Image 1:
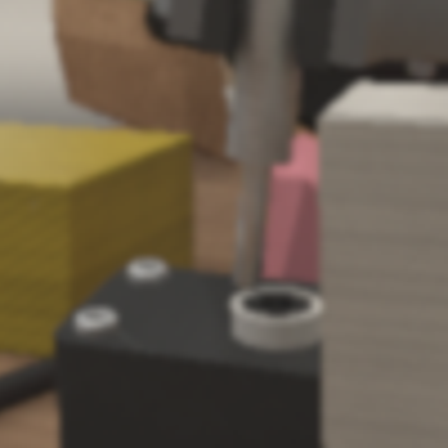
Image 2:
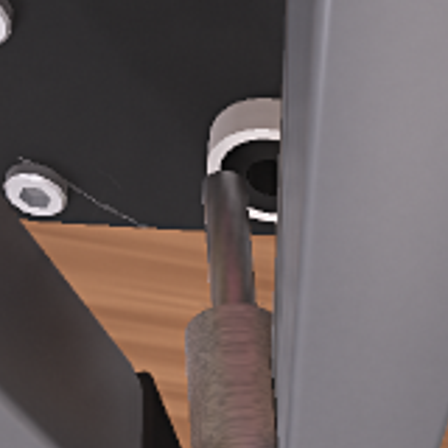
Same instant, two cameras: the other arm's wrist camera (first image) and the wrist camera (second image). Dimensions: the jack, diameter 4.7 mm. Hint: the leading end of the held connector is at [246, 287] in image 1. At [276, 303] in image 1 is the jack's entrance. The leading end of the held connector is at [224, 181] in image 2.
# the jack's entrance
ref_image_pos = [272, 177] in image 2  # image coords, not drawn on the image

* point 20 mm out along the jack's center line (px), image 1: [268, 154]
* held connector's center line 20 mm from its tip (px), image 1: [260, 141]
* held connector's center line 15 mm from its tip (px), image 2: [234, 309]
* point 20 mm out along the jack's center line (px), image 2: [257, 355]
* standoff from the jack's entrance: 1.5 mm
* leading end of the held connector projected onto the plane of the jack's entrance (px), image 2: [225, 169]
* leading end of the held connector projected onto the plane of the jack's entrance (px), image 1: [247, 298]
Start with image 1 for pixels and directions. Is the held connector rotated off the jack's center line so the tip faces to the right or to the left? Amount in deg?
8 deg left
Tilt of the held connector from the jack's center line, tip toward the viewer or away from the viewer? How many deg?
0 deg
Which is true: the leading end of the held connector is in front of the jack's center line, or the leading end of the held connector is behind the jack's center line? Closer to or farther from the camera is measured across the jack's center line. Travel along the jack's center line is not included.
behind
